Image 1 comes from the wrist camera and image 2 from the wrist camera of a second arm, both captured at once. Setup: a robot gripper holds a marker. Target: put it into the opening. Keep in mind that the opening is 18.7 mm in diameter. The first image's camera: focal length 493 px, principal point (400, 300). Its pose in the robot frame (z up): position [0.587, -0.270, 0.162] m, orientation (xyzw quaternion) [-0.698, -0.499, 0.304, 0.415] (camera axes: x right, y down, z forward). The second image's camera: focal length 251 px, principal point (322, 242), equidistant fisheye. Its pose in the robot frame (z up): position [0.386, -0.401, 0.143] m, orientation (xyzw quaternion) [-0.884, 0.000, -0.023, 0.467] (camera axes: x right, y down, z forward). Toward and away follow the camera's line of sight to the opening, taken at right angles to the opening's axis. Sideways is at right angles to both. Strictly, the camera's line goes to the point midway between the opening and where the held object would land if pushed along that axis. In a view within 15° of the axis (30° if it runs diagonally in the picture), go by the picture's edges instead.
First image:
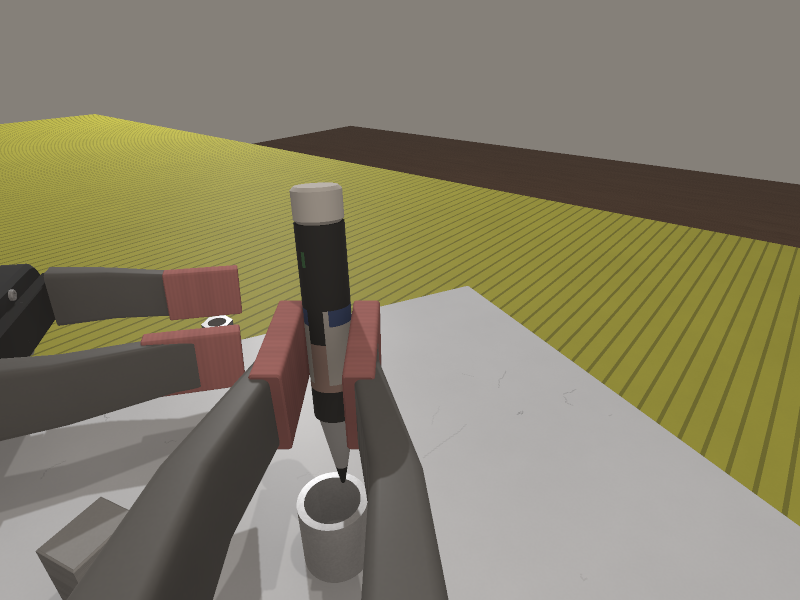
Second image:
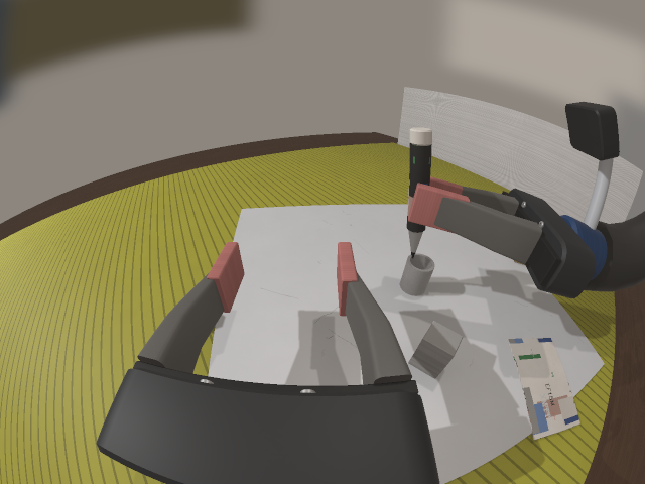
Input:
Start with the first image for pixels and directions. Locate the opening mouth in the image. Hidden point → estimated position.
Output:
(332, 499)
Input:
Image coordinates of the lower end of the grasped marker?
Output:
(343, 481)
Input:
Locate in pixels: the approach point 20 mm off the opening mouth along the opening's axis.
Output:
(327, 455)
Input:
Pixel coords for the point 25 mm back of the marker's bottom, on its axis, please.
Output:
(337, 419)
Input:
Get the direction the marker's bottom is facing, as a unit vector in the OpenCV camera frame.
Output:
[0.04, 0.94, 0.34]
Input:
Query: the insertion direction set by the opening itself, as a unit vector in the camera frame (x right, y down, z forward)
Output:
[0.01, 0.88, 0.47]
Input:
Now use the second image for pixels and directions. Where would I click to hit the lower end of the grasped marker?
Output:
(412, 258)
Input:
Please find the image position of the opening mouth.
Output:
(421, 262)
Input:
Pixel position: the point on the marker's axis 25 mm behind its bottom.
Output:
(415, 231)
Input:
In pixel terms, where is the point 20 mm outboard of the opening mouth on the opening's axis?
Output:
(428, 241)
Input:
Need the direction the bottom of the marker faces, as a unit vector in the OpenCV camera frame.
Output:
[0.11, 0.83, 0.55]
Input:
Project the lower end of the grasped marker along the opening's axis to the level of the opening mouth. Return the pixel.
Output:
(412, 258)
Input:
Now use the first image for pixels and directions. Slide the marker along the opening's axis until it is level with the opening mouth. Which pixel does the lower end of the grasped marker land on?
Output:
(343, 482)
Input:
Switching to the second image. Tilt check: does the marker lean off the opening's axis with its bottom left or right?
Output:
right
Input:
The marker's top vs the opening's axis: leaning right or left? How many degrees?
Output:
8° left
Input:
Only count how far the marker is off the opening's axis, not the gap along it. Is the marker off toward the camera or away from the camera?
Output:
away from the camera
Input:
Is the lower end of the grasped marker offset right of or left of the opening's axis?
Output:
left
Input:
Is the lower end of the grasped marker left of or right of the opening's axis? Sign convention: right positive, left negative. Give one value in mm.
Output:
-8
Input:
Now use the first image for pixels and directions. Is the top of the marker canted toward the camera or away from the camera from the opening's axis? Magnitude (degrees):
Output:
9° away
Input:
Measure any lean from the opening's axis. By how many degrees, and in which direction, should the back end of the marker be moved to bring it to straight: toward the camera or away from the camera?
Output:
9°, toward the camera
